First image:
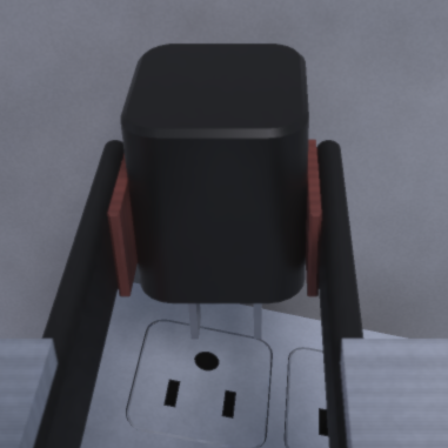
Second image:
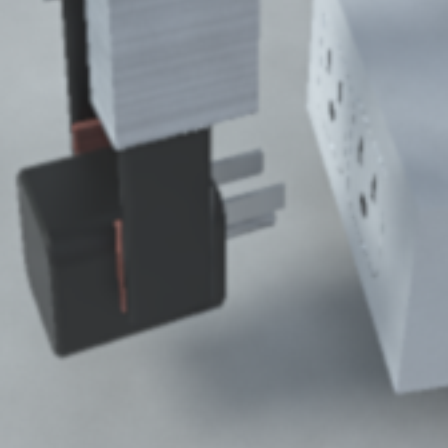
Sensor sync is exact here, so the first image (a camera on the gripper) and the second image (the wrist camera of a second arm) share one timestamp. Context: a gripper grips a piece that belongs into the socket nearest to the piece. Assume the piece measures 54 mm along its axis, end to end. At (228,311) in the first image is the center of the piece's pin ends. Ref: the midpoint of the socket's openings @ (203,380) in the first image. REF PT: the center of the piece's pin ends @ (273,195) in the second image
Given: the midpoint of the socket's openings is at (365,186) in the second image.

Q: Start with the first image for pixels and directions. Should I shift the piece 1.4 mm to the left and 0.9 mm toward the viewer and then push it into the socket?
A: No. Swing the piece's back end 13 degrees to the right, pivoting on its tip. Twist it 3 degrees clockwise, as seen from its back end. Then make that move, and slide it straight in.
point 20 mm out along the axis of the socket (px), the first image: (220,317)
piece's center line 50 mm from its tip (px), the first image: (219,103)
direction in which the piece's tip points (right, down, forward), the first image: [0.00, 0.83, 0.56]
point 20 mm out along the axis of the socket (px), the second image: (280,196)
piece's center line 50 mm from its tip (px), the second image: (55,258)
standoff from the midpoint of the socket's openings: 21.3 mm
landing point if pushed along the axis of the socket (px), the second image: (363,184)
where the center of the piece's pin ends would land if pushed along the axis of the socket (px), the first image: (210,379)
